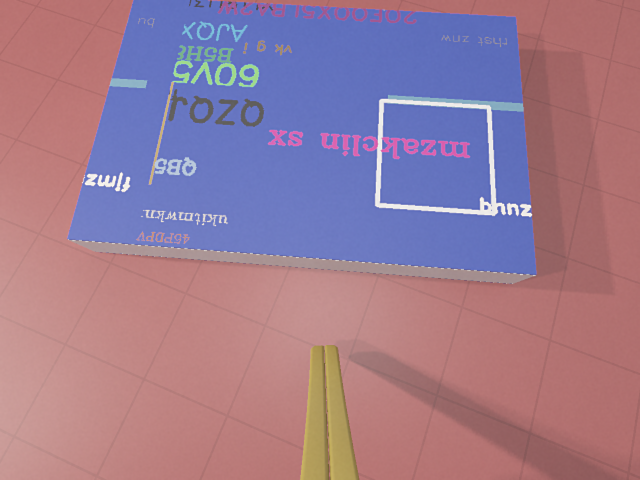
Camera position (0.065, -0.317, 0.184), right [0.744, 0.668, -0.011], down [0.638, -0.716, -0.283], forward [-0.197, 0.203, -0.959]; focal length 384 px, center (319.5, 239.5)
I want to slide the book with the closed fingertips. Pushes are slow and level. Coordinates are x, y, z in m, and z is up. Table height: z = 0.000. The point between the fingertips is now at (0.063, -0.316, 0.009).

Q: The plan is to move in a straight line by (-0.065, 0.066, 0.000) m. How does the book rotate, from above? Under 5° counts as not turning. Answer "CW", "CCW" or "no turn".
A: no turn

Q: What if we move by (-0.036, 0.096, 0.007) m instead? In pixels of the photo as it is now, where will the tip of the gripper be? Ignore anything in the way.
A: (400, 145)
